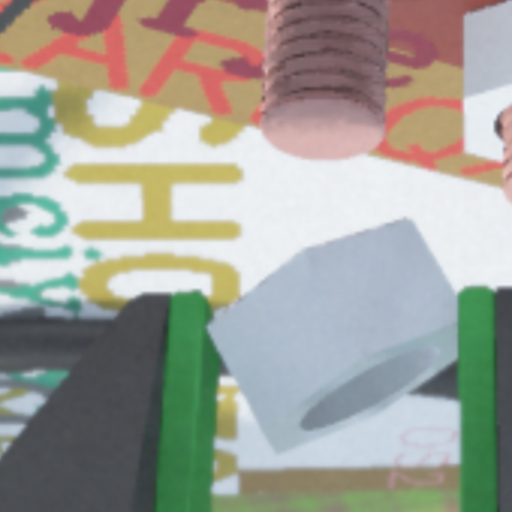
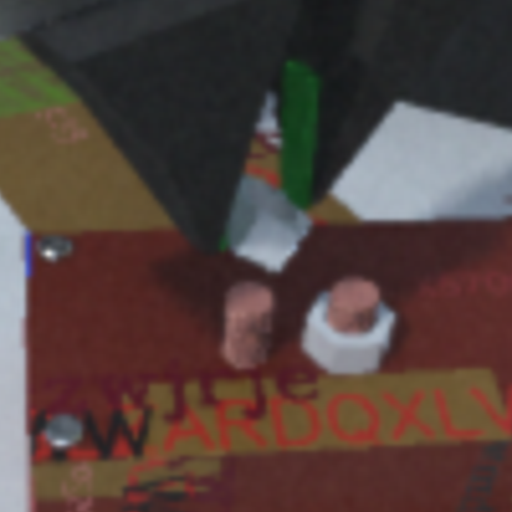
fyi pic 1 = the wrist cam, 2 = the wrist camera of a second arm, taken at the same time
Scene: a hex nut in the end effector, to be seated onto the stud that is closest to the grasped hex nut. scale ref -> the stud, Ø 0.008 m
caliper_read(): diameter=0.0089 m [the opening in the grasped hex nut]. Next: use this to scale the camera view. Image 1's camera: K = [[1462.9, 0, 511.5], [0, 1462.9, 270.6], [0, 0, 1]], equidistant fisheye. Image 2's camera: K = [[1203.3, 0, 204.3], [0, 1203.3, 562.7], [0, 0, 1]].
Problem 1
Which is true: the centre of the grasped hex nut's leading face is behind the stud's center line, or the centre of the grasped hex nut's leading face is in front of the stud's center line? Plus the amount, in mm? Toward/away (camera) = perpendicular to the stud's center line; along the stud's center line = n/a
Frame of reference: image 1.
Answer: 1.3 mm in front

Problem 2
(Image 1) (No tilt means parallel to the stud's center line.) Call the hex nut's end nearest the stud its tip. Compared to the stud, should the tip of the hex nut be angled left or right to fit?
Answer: Right.

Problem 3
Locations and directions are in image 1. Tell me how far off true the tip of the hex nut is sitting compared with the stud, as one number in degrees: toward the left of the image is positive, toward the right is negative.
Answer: 30°

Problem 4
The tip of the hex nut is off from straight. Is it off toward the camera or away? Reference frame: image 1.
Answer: toward

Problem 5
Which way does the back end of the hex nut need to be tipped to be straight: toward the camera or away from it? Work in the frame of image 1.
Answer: The back end needs to be tipped toward the camera.
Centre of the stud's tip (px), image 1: [322, 133]
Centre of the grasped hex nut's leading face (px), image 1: [312, 287]
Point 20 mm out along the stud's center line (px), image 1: [311, 450]
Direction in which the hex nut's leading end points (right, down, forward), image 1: [-0.50, -0.83, 0.24]
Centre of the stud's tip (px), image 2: [250, 297]
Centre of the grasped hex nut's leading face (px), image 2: [249, 240]
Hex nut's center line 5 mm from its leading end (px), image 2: [266, 214]
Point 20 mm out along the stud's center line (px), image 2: [259, 195]
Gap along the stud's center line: 10.7 mm
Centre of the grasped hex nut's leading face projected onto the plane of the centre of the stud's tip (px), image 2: [244, 293]
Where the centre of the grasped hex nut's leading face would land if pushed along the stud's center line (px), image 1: [319, 123]
